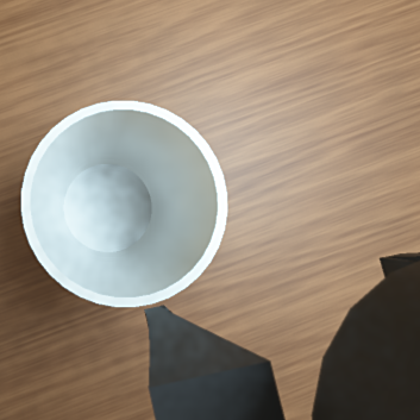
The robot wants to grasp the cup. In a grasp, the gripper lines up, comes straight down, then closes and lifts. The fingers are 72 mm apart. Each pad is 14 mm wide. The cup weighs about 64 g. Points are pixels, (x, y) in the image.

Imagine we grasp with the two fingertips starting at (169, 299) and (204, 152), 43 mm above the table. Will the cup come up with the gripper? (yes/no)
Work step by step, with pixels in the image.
Way in: clear.
The fingers overlap it by 41 mm from their tips.
They meet a corner or a slope.
That's too steep for friction to hold.
Answer: no
